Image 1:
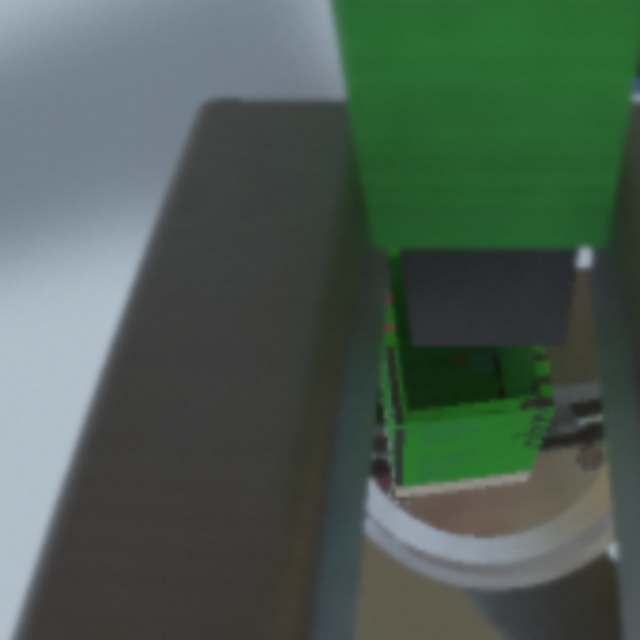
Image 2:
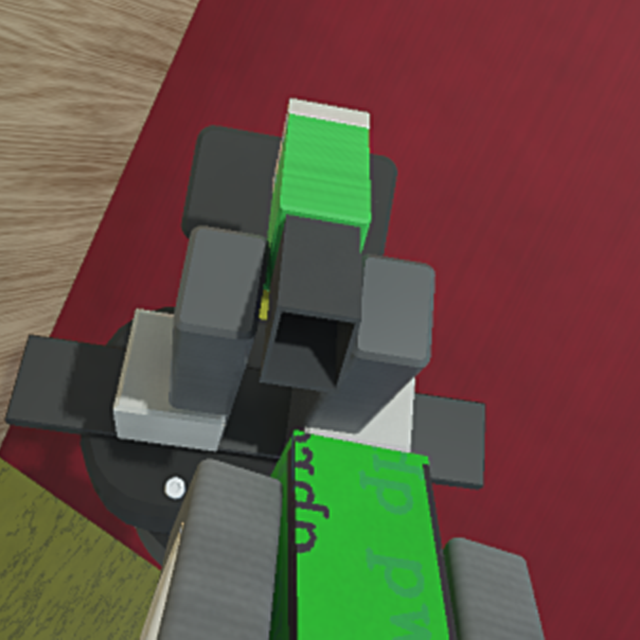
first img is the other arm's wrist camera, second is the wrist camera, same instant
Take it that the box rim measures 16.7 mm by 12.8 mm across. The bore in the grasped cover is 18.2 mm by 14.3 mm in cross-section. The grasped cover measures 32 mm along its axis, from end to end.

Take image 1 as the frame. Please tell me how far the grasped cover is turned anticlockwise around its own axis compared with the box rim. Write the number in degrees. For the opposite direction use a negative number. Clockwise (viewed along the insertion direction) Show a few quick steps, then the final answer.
Across its leading end, its midline runs from [383, 333] to [538, 315]
Matched to the box rim, that would run from [382, 322] to [539, 327]
So it's rolled about 9° clockwise
Final answer: -9
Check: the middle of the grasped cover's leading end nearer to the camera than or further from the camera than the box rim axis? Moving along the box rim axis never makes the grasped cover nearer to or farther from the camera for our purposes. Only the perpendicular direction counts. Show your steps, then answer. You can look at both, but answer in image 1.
Image 1: leading end at [461, 325], box rim at [489, 257]
Image 2: leading end at [331, 493], box rim at [309, 351]
Let g be the gap along the axis, d the offset away from image 1's camera, and s the offset to the right in image 1
s ≈ -2.9 mm
In image 1 it looks 7.4 mm out along the axis: 0.42 g - 0.91 d - 0.03 s = 7.4
In image 2 it looks 17.2 mm out along the axis: 0.72 g - 0.68 d - 0.13 s = 17.2
Solving: g = 28.0 mm, d = 4.9 mm
Final answer: further
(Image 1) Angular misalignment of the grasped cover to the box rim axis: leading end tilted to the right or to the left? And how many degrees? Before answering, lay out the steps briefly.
Leading end at [461, 325]
30 mm back along its center line: [450, 409]
If it were straight, that would be at [466, 409]
The difference has a component of 16.0 px to the left
At about 7.73 px/mm, that's 16.0 / 7.73 = 2.1 mm
Its tail end leans asin(2.1 / 30) = 4° that way, so its leading end points to the right
Final answer: 4° right
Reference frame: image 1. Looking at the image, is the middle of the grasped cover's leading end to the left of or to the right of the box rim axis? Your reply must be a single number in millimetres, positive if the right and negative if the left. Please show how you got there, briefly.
Leading end at [461, 325], box rim at [489, 257]
Gap along the axis ≈ 27.8 mm
Pushed straight on, it lands at [455, 210]
Its miss has a component of 32.7 px to the left
Scale that way ≈ 11.39 px/mm
Offset = 32.7 / 11.39 = 2.9 mm
Final answer: -2.9
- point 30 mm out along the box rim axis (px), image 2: [300, 527]
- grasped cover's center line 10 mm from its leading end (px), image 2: [335, 569]
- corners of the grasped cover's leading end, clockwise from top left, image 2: [294, 428], [427, 454], [363, 550], [240, 529]
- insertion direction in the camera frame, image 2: [0.00, -0.56, 0.83]
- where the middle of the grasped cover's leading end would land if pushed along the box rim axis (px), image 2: [334, 333]
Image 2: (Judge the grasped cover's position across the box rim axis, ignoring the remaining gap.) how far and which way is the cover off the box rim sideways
3.8 mm right
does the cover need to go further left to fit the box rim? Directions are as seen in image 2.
yes
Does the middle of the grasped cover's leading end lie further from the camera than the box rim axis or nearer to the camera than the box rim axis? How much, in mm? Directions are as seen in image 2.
4.1 mm nearer
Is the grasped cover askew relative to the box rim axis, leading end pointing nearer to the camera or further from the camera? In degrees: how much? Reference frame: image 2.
1° nearer
